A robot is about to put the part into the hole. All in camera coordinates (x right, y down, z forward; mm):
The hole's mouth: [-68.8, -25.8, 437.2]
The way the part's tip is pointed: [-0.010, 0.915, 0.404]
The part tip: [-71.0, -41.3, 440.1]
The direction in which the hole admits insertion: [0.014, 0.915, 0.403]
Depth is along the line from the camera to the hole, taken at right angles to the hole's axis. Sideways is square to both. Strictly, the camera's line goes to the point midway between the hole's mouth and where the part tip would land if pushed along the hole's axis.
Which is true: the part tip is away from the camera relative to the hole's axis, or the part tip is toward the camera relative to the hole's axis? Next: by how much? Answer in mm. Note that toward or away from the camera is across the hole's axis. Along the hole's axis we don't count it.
9 mm away

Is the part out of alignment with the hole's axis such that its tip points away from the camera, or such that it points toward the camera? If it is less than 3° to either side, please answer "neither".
neither

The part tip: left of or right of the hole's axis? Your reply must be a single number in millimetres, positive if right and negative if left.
0

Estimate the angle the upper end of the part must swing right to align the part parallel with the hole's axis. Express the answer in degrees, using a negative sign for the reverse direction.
-1
